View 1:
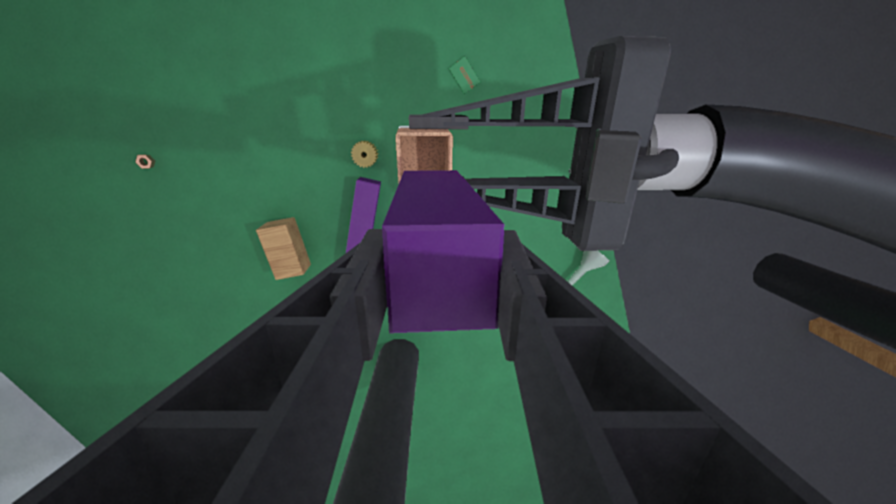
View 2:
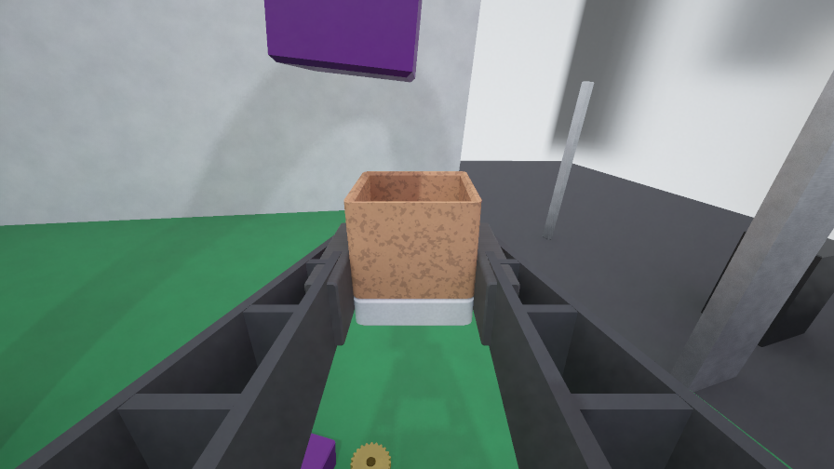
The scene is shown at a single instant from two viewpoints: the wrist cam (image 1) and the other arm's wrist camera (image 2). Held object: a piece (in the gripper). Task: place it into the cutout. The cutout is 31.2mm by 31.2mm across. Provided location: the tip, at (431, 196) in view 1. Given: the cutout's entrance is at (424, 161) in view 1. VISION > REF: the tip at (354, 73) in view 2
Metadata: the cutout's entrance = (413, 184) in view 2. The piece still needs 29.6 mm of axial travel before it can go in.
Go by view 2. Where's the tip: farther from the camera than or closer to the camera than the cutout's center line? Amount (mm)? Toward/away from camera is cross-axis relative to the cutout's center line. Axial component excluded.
Closer, 0.9 mm
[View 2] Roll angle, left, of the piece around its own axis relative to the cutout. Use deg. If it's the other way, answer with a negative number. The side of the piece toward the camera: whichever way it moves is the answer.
0
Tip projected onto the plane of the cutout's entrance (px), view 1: (428, 183)
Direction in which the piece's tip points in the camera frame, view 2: [-0.11, 0.91, 0.40]
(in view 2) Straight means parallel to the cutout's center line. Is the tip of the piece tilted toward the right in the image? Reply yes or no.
no
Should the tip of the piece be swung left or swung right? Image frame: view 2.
It should be swung right.
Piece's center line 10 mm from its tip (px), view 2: (355, 28)
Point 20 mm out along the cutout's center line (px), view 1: (425, 167)
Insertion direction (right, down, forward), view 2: [0.00, 0.91, 0.42]
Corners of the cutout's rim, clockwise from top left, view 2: (369, 172), (460, 172), (473, 200), (352, 200)
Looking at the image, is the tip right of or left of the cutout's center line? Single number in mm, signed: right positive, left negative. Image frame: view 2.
-15.2
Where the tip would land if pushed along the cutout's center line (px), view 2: (362, 186)
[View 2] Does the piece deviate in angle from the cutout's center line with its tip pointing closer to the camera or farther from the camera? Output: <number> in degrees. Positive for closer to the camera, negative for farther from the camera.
0
